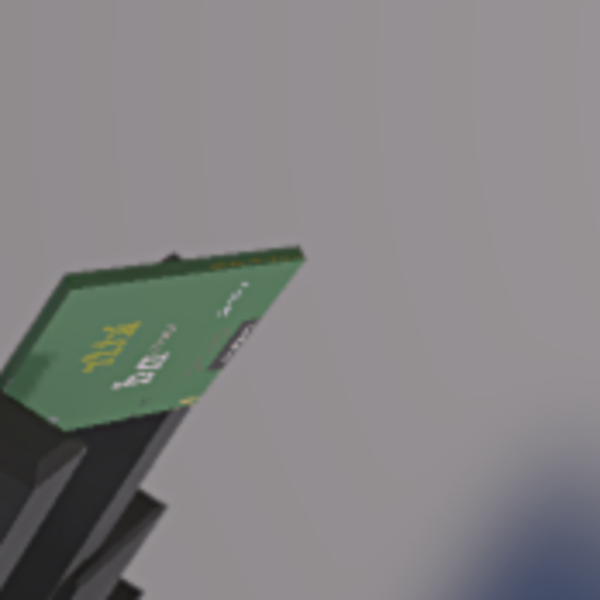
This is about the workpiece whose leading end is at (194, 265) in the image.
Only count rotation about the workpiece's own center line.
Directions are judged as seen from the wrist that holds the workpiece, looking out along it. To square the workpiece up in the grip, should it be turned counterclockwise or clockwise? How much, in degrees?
clockwise, 31°

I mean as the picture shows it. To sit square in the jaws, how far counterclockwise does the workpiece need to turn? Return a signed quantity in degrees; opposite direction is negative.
31

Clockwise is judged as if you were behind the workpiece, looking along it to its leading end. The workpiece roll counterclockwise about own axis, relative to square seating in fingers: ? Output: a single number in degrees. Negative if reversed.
31

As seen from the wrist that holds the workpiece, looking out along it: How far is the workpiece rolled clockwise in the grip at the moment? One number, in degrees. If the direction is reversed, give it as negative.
-31
